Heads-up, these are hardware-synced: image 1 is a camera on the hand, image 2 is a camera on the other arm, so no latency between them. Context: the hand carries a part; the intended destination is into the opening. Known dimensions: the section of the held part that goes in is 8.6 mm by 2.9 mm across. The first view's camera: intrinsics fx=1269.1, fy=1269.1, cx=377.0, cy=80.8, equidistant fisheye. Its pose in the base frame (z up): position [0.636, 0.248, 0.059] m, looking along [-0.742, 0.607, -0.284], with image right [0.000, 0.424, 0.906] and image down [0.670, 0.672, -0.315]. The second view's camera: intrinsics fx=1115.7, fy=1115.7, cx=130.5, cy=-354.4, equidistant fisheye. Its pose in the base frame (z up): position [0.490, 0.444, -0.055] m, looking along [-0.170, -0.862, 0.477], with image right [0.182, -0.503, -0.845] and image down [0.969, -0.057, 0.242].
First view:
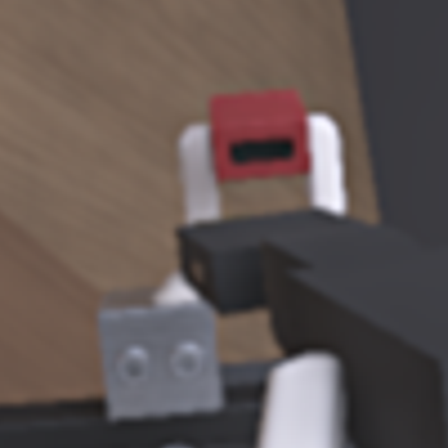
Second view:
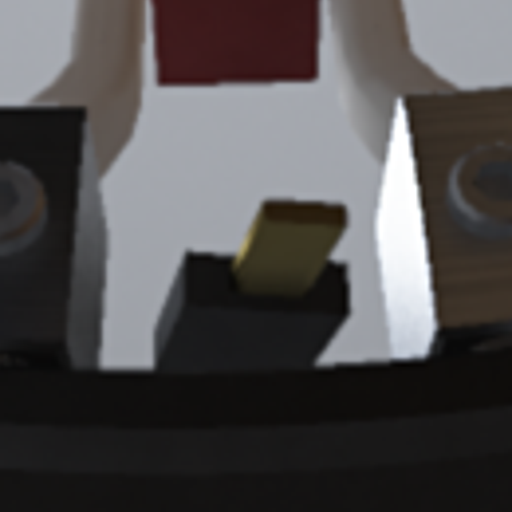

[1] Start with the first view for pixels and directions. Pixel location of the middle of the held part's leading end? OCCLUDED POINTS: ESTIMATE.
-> (223, 227)
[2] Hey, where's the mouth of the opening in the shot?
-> (262, 150)
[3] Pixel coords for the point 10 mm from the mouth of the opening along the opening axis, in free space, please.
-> (266, 168)
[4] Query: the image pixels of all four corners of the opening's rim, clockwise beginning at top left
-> (227, 141), (294, 135), (296, 160), (230, 166)
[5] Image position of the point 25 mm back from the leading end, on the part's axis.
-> (273, 255)
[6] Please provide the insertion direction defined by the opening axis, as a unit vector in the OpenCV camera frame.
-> [-0.14, -0.18, 0.97]
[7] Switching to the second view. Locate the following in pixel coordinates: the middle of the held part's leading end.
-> (306, 212)
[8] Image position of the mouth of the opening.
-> (236, 56)
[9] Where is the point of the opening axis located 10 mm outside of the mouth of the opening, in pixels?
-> (237, 130)
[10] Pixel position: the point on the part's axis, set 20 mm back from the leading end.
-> (258, 300)
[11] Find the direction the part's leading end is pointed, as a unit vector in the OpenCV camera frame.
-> [0.14, -0.85, -0.51]
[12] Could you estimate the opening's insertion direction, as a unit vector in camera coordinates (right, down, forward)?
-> [-0.06, -0.92, -0.38]
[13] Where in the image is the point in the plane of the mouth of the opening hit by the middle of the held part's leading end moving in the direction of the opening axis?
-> (312, 97)
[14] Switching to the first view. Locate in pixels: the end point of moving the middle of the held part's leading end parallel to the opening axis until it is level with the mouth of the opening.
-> (220, 194)
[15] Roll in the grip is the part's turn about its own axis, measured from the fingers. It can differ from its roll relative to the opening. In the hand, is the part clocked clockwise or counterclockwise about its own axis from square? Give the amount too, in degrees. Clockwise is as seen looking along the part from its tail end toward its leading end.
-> 4° counterclockwise
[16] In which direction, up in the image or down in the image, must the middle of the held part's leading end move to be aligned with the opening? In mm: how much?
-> 6.1 mm up
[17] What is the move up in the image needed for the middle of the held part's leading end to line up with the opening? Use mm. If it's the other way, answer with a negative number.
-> 6.1
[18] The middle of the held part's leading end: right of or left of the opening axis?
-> Left
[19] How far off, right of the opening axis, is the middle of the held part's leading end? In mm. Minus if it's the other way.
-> -6.0
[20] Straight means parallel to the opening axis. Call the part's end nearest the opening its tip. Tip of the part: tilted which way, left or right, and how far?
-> 11° to the left
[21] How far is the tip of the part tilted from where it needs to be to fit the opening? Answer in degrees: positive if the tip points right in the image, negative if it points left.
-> -11°
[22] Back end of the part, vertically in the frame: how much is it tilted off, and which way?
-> 9°, up
